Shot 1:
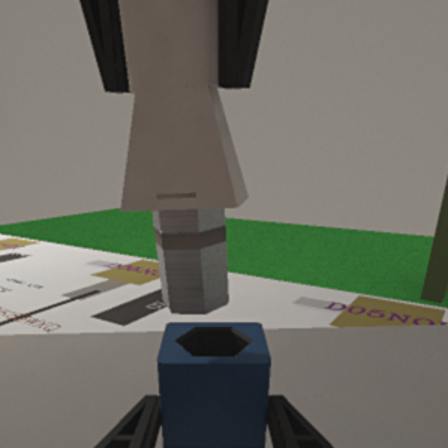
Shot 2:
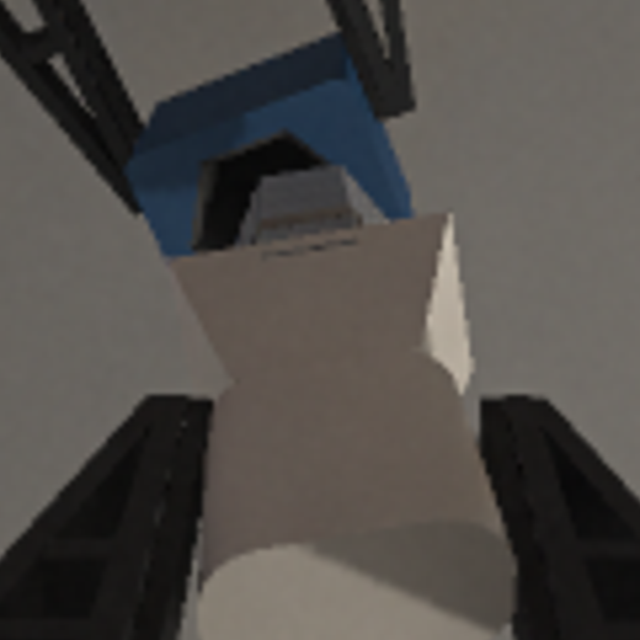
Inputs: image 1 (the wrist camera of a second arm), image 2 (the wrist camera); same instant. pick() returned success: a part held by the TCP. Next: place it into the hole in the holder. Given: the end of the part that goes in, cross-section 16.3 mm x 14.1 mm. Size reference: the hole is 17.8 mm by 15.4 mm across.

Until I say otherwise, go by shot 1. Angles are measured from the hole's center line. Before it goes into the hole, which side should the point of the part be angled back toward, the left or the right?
It should be angled back toward the left.
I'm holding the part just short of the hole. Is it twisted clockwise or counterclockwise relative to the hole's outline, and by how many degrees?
Clockwise, 12 degrees.
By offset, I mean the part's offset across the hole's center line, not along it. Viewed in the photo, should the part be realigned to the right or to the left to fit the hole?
Right
